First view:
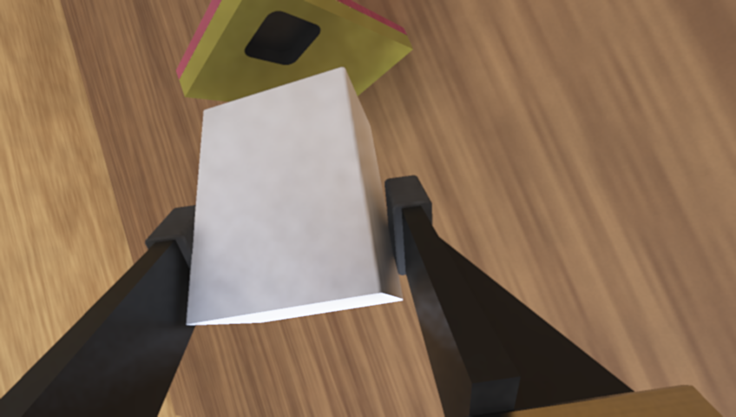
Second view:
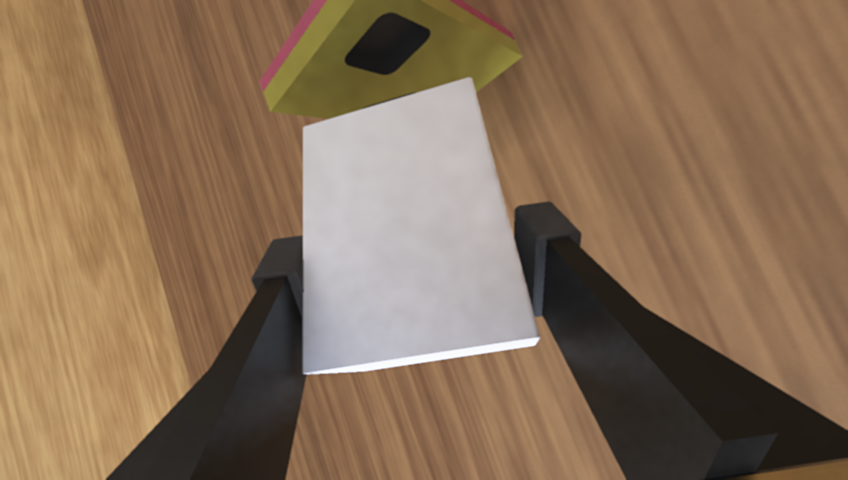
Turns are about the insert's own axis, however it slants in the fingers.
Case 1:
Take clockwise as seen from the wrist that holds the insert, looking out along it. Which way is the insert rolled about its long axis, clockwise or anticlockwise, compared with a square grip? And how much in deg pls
Anticlockwise, 13°
